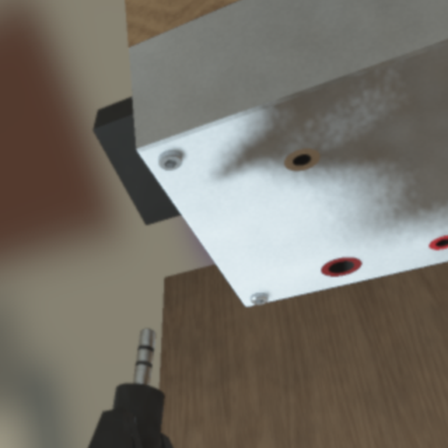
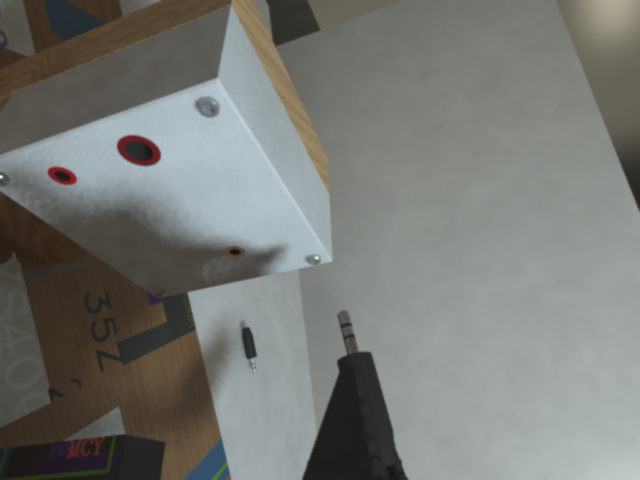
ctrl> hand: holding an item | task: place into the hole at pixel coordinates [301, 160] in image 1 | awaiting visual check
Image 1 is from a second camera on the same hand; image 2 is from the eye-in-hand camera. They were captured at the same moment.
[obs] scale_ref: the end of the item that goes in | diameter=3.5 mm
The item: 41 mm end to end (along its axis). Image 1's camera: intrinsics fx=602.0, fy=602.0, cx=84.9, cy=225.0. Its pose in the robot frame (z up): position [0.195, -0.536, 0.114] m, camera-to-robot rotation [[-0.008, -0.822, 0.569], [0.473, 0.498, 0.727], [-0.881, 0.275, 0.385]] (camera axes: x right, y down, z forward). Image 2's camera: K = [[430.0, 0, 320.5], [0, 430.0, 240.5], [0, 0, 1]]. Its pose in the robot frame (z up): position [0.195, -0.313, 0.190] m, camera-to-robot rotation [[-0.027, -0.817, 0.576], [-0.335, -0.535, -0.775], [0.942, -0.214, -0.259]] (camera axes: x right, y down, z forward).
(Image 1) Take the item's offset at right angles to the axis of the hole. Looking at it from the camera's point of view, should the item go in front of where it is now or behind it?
front

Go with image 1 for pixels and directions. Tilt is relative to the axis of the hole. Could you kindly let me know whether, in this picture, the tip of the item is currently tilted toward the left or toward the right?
The tip is tilted toward the right.

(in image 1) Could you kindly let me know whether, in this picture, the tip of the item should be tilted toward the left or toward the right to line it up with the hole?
The tip should be tilted toward the left.
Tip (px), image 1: [148, 330]
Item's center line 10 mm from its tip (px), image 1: [142, 374]
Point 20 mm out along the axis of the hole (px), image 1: [323, 236]
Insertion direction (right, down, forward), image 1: [-0.01, -0.82, 0.57]
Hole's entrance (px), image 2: [235, 252]
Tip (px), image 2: [342, 311]
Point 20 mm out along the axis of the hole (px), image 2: [229, 301]
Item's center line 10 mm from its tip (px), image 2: [350, 344]
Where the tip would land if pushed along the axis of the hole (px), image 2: [337, 226]
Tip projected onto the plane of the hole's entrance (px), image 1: [139, 212]
